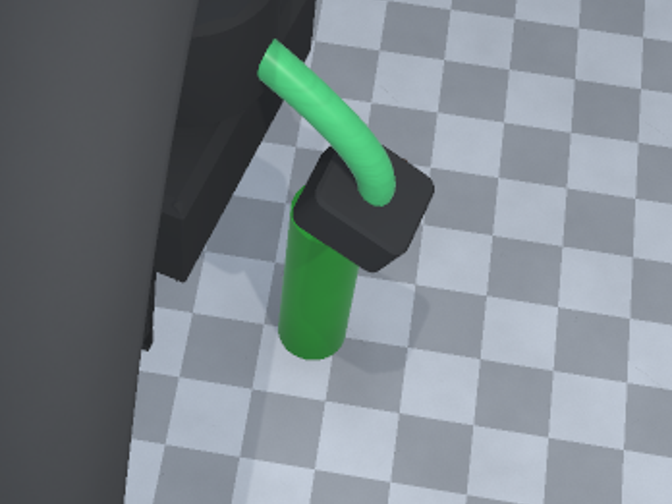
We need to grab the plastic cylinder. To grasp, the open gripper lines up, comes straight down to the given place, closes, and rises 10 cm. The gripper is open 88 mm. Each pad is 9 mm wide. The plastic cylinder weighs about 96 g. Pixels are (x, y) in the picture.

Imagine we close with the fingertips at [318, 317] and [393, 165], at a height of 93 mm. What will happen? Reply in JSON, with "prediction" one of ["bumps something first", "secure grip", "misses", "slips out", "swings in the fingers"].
{"prediction": "slips out"}
